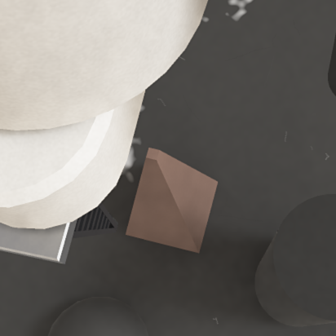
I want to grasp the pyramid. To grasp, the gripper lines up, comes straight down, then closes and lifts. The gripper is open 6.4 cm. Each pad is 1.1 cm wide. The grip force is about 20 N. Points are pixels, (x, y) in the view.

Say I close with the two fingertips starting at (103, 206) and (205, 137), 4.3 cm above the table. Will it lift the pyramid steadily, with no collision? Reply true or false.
false
